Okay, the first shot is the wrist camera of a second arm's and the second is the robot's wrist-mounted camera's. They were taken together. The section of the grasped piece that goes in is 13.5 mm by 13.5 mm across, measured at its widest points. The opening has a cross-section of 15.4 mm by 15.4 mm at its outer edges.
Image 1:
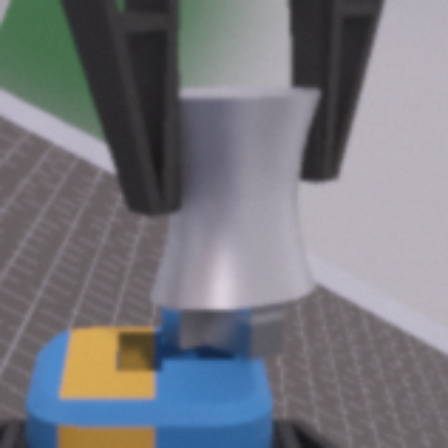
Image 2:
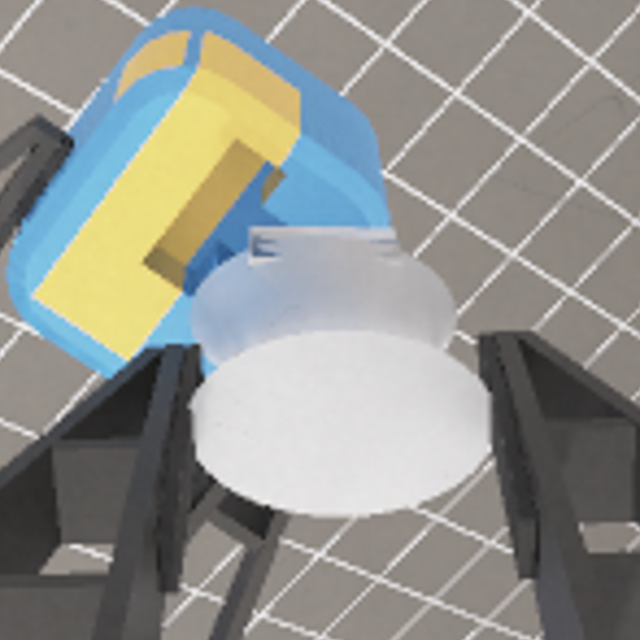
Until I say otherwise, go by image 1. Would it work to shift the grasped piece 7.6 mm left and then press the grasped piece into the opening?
Not yet. Swing the grasped piece's rear end 3.5° to the near side, pivoting on its tip. Twist it 54.9° counterclockwise, as seen from its rear end. Then make that move, and slide it straight in.
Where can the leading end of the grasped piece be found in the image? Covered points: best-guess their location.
[233, 345]
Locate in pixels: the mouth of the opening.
[175, 350]
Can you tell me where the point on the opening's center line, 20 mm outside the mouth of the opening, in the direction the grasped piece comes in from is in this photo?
[176, 202]
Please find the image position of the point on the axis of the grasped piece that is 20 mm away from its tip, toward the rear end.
[236, 194]
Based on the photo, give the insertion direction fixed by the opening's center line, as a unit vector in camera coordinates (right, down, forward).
[0.00, 0.94, 0.35]
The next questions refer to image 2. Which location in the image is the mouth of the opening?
[253, 247]
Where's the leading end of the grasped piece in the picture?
[319, 293]
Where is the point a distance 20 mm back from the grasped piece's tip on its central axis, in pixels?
[332, 366]
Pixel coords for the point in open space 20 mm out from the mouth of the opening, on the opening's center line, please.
[250, 326]
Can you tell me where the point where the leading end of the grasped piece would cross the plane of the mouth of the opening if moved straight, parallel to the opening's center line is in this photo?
[319, 290]
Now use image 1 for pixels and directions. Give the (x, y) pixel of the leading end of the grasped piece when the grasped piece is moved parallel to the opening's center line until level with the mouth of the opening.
[233, 350]
